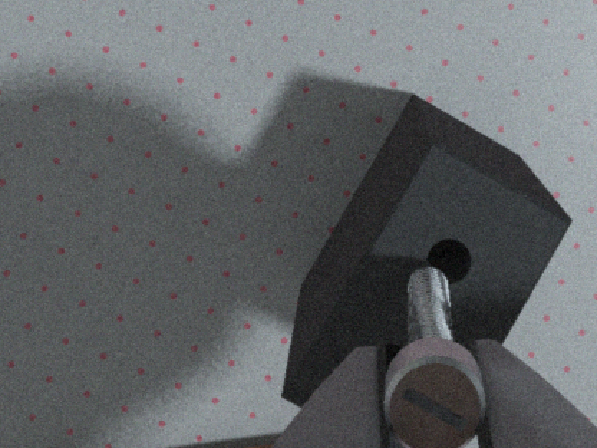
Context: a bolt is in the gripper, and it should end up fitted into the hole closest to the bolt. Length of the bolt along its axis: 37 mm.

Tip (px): [427, 284]
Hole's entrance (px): [448, 261]
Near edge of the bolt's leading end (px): [422, 266]
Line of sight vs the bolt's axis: 20 deg
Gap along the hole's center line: 0.003 m
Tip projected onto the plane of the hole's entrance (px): [426, 279]
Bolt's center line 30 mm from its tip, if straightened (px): [445, 369]
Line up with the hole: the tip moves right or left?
Right
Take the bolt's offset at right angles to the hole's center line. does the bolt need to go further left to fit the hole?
no
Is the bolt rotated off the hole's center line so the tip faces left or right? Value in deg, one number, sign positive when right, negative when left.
3
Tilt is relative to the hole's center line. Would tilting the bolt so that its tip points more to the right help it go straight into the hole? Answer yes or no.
no
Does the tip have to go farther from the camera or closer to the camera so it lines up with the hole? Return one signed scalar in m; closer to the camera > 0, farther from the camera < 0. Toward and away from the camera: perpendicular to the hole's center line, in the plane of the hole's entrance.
0.002
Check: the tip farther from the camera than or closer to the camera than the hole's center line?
Farther
